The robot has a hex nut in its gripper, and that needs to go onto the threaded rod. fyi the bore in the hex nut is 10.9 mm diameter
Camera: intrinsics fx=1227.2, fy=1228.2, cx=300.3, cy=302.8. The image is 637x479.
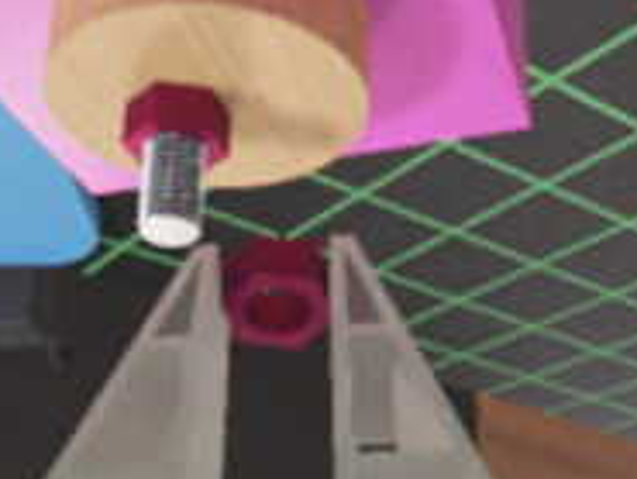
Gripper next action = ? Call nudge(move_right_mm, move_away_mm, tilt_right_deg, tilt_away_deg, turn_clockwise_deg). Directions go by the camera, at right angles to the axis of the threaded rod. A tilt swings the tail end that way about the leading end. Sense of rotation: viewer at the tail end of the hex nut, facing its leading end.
nudge(-17.6, 4.9, -1, 17, 0)
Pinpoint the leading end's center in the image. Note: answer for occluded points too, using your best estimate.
[278, 270]
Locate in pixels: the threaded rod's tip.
[169, 231]
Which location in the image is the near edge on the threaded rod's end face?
[169, 218]
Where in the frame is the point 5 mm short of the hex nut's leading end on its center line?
[278, 294]
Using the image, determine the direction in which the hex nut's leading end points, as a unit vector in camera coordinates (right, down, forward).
[-0.02, -0.75, 0.66]
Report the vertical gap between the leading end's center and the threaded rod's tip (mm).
8.3
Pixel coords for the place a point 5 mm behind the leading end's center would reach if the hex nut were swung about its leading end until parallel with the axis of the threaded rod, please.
[277, 299]
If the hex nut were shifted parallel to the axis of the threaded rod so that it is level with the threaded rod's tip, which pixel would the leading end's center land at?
[279, 224]
